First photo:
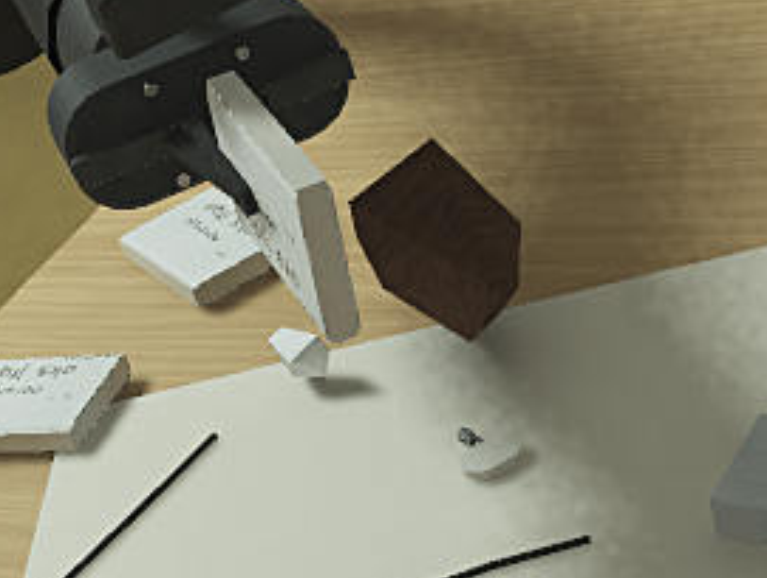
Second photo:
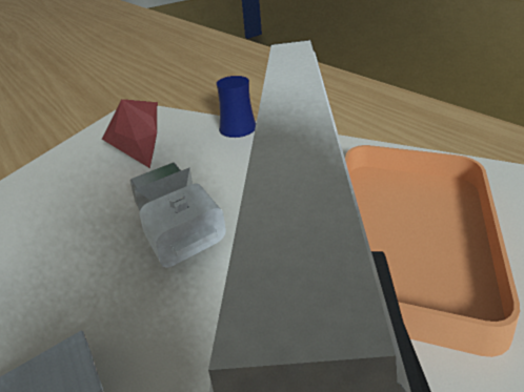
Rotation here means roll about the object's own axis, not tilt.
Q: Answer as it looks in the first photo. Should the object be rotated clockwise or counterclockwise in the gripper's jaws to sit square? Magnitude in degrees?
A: 4° counterclockwise
